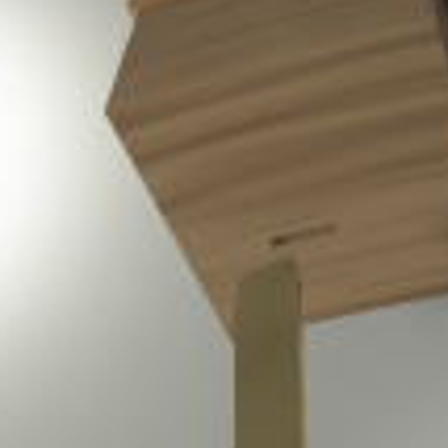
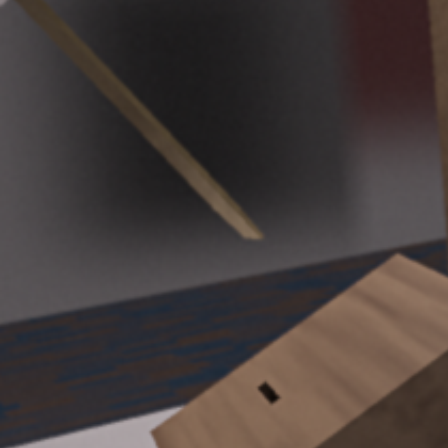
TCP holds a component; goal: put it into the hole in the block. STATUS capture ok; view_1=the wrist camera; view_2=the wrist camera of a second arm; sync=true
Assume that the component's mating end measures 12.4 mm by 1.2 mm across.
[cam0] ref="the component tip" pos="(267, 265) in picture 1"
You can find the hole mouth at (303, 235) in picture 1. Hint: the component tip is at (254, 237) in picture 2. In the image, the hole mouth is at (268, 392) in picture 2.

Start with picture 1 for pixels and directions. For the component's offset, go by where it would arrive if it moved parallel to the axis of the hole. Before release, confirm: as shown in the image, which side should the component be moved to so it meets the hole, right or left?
Right

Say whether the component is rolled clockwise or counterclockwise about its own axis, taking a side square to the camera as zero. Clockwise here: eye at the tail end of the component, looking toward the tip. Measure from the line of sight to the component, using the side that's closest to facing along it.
Counterclockwise

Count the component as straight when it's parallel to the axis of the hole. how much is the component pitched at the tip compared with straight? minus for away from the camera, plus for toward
+8.7°

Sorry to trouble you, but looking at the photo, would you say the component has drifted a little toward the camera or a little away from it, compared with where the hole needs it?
toward

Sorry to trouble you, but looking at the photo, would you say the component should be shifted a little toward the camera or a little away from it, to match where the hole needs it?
away
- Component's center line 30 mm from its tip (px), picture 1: (268, 402)
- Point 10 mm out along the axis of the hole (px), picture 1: (301, 265)
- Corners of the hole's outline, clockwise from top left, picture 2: (256, 387), (266, 381), (280, 397), (271, 404)
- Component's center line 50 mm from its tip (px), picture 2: (69, 43)
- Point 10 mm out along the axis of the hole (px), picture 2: (240, 352)
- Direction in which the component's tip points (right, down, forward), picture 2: [0.65, 0.70, 0.30]
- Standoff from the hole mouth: 27.0 mm
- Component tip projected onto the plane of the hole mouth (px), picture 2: (328, 347)
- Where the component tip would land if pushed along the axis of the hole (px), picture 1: (274, 180)
